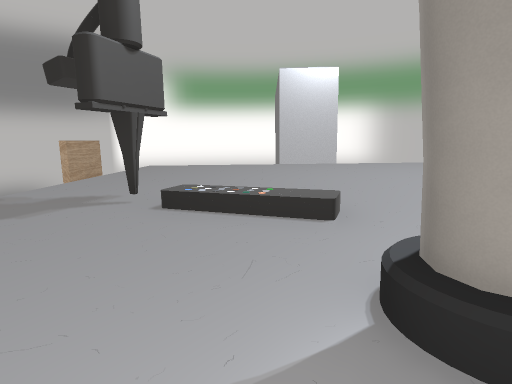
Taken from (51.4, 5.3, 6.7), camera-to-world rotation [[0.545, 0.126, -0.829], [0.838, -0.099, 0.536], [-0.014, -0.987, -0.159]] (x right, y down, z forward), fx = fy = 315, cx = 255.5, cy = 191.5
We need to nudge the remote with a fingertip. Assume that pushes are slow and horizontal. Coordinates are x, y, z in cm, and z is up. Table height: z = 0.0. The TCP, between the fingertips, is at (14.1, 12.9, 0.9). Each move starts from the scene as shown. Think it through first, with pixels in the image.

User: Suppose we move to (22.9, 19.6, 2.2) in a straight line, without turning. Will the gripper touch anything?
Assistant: Path of the gripper's tip: (133, 193) to (221, 186)
Height above the table: 0.9 cm to 2.2 cm
After 4.6 cm, a finger hits the remote at (171, 187).
Answer: Yes

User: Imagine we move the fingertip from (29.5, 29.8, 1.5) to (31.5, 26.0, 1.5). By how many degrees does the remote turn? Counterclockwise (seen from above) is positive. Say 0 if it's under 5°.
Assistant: Center of mass: (247, 199)
Path: (341, 191) to (328, 198)
Looking along the push, its line passes 7.9 cm left of the center of mass.
Pushing on the left turns it clockwise.
Answer: -12

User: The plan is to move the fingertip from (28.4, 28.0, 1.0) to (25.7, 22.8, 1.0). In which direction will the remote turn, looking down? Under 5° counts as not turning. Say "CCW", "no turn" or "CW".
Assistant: Center of mass: (247, 199)
Path: (320, 196) to (262, 198)
The line of the push goes through the center of mass.
The fingertip meets that side 64° from head-on, so it slides along it, and the force ends up left of the center of mass.
That turns it clockwise.
Answer: CW

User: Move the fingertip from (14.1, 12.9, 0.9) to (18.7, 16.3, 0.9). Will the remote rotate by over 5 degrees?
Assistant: Center of mass: (247, 199)
Path: (133, 193) to (176, 196)
Looking along the push, its line passes 0.4 cm right of the center of mass.
That leaves almost no lever to turn it.
Answer: No.

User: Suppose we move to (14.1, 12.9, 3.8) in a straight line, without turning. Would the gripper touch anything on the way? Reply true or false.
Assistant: Path of the gripper's tip: (133, 193) to (131, 168)
Height above the table: 0.9 cm to 3.8 cm
Nothing is in the way.
Answer: false

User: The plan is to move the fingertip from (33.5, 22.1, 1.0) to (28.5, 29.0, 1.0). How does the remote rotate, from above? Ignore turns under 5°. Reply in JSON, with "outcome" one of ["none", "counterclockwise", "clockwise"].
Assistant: Center of mass: (247, 199)
Path: (312, 213) to (328, 195)
Looking along the push, its line passes 7.4 cm right of the center of mass.
Pushing on the right turns it counterclockwise.
Answer: {"outcome": "counterclockwise"}

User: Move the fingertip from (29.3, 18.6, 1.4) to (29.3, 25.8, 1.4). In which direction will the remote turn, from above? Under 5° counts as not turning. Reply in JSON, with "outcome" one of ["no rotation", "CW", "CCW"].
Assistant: Center of mass: (247, 199)
Path: (245, 205) to (310, 196)
Looking along the push, its line passes 4.3 cm right of the center of mass.
Pushing on the right turns it counterclockwise.
Answer: {"outcome": "CCW"}

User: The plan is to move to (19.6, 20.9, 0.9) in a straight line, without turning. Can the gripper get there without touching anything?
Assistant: Path of the gripper's tip: (133, 193) to (219, 193)
Height above the table: 0.9 cm to 0.9 cm
After 4.9 cm, a finger hits the remote at (180, 185).
Answer: No.
